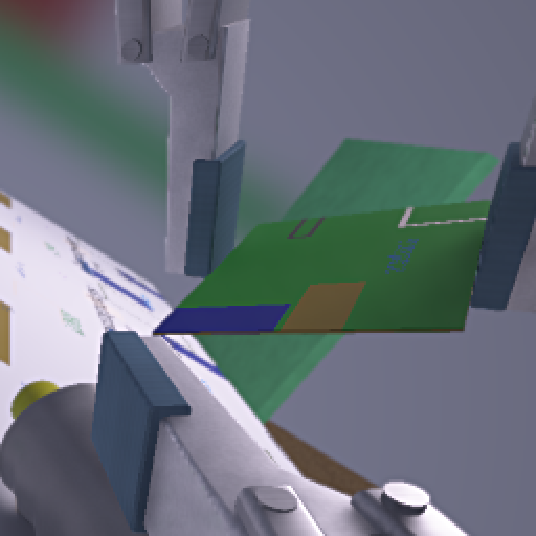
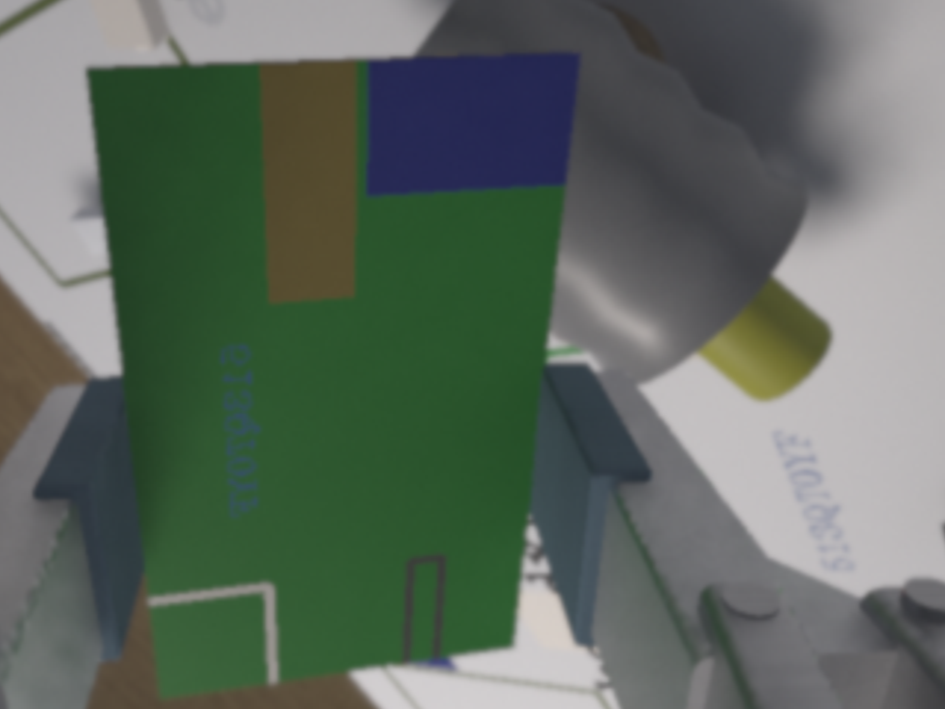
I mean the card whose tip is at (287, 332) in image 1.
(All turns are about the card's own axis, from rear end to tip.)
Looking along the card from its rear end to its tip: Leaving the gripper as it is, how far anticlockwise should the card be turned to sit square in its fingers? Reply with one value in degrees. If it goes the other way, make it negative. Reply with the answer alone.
+11
